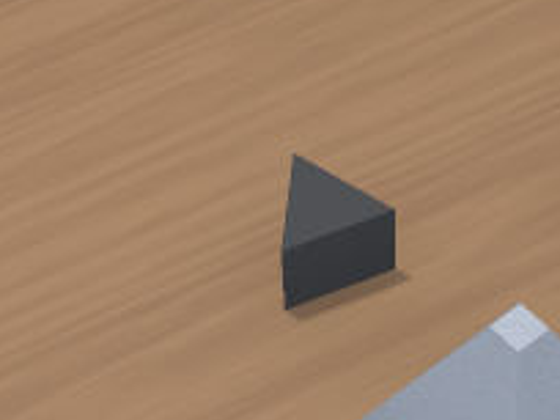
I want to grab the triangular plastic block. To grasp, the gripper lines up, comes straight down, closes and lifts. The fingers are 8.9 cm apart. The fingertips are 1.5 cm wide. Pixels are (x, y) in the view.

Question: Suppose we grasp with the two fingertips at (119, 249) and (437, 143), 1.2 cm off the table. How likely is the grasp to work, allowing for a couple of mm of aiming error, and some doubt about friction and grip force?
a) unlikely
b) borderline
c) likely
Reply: b
